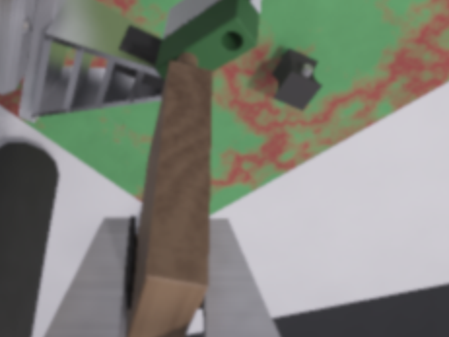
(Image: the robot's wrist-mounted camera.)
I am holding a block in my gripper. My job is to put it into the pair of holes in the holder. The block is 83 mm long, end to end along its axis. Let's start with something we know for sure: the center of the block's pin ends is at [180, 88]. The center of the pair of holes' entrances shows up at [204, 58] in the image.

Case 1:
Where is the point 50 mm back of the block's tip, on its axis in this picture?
[169, 210]
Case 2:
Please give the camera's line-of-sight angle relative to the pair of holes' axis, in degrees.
37 degrees
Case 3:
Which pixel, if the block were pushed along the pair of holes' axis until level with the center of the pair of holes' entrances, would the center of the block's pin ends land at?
[180, 85]
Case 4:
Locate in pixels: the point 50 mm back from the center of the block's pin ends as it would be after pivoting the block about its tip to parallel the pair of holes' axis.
[153, 223]
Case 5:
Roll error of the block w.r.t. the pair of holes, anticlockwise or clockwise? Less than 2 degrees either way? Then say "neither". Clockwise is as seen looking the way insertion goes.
anticlockwise
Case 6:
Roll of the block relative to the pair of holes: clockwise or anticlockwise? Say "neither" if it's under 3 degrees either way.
anticlockwise
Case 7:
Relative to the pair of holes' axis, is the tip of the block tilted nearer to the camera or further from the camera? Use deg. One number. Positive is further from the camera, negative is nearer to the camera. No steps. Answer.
+7
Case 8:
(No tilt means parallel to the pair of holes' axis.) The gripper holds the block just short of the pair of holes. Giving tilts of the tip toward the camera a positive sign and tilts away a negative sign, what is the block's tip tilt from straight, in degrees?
-7°
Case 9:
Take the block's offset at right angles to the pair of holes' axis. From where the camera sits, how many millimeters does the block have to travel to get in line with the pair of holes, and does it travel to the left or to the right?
5 mm, to the right
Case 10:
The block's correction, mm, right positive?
5 mm
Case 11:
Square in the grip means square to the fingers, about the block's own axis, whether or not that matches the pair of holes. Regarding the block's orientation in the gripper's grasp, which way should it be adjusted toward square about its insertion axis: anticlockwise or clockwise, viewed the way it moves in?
Anticlockwise
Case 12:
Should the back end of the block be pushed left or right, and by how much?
Left, 4°
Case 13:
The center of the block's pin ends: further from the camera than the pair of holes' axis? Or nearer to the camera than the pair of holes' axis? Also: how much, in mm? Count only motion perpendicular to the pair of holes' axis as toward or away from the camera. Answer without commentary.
further, 11 mm
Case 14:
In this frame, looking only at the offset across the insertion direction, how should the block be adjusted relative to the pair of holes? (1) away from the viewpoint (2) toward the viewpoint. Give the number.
2
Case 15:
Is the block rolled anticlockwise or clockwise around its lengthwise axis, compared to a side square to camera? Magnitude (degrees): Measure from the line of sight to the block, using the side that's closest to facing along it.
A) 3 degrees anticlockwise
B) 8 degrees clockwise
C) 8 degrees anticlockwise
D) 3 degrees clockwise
B
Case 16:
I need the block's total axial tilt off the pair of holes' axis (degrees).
8 degrees
